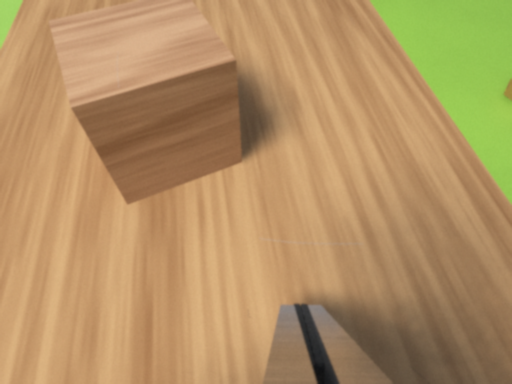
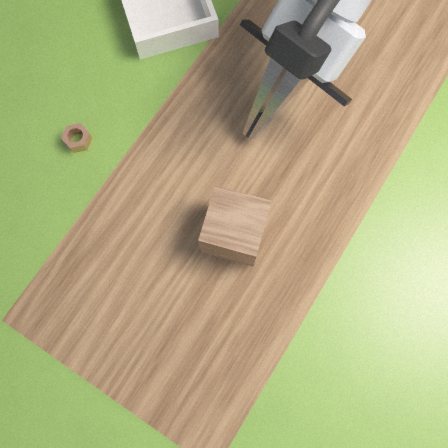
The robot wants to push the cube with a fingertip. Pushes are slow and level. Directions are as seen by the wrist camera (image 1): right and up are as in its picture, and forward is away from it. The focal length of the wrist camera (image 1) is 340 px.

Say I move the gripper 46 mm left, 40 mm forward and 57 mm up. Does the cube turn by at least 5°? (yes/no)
no

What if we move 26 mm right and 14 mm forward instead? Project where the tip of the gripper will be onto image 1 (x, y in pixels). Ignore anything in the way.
[369, 301]

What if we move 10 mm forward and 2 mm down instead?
[296, 310]

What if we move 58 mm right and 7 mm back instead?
[500, 323]

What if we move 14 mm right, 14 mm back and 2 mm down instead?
[357, 340]
